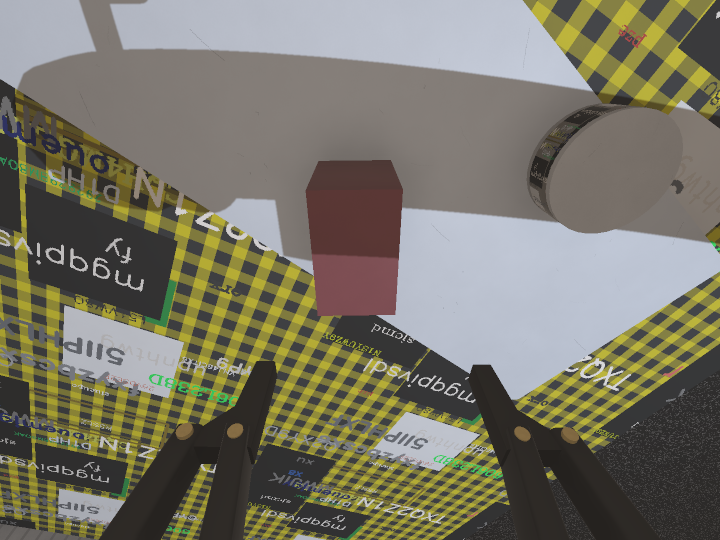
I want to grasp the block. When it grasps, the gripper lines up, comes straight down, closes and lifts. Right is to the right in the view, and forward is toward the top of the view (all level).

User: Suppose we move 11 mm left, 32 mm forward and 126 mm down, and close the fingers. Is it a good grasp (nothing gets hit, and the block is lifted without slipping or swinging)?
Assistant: Yes.
